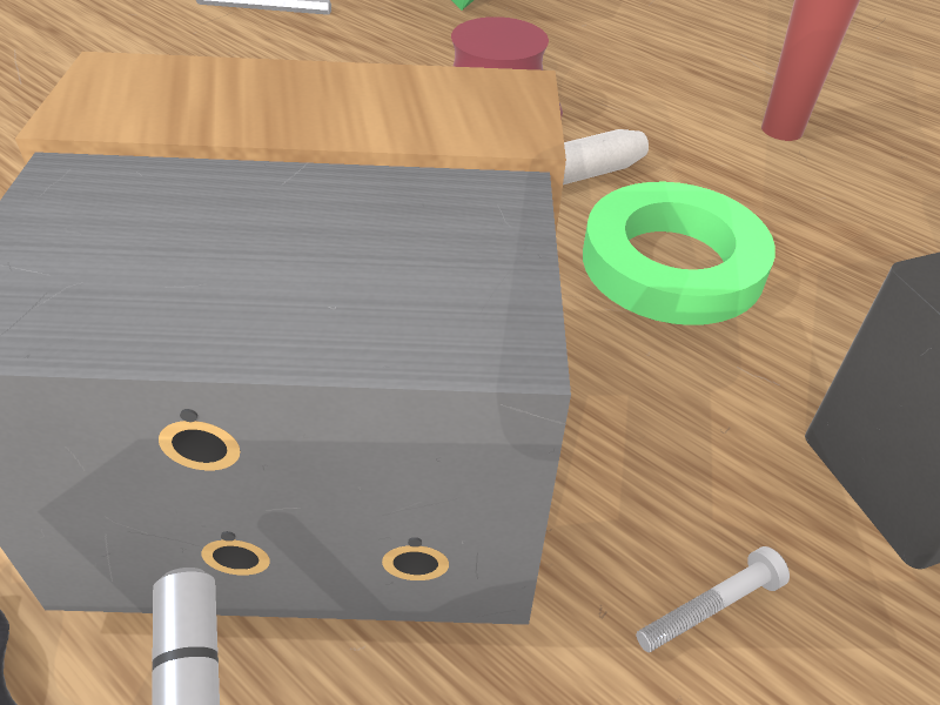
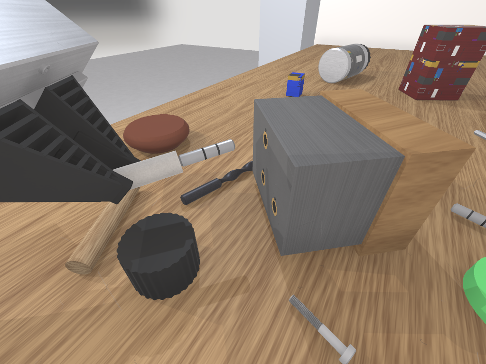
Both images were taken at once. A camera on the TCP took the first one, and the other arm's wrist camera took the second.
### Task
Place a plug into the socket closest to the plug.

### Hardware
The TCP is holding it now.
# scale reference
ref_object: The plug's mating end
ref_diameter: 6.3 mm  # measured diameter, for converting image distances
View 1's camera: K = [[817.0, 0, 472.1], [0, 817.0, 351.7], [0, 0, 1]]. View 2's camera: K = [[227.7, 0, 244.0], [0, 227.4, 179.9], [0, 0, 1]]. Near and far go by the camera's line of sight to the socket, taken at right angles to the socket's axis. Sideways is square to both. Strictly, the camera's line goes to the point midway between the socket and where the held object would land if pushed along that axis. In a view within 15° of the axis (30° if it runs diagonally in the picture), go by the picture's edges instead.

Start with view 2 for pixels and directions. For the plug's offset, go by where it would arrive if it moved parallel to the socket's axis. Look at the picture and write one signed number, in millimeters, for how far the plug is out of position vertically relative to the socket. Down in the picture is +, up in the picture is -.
+1 mm
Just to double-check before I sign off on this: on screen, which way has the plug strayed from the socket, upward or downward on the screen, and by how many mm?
Downward, 1 mm
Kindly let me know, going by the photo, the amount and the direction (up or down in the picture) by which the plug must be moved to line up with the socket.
Up, 1 mm
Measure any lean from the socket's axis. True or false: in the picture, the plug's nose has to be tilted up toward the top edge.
False
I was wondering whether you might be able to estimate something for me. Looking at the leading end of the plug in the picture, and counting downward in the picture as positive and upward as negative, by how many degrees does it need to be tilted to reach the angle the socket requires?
+12°
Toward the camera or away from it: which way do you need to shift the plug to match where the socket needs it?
Away
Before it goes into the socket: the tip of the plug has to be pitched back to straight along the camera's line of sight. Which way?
Toward the lens
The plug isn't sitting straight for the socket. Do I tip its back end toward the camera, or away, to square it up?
Away
